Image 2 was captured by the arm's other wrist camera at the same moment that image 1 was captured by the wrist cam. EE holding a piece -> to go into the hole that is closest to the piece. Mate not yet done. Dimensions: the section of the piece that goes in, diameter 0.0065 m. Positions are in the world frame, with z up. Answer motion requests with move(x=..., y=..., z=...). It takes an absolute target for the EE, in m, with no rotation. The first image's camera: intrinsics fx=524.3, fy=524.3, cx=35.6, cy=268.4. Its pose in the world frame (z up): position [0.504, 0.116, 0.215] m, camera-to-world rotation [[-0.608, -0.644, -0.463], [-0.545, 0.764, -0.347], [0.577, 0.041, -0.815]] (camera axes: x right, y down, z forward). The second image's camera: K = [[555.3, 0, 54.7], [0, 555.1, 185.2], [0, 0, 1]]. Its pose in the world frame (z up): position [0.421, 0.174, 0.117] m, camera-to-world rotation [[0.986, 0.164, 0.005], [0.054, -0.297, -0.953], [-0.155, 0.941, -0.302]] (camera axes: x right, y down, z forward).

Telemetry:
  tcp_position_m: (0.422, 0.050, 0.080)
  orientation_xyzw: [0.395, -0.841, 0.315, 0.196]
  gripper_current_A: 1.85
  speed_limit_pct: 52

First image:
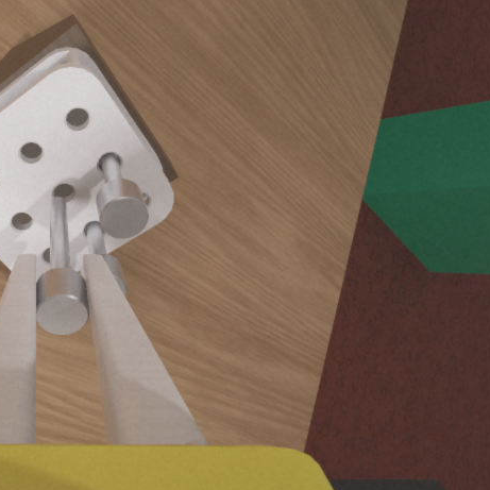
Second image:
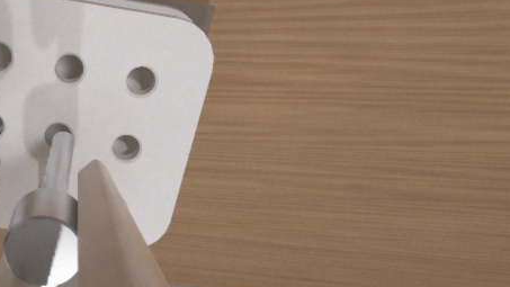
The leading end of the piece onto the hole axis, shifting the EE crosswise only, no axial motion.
move(x=0.420, y=0.049, z=0.082)
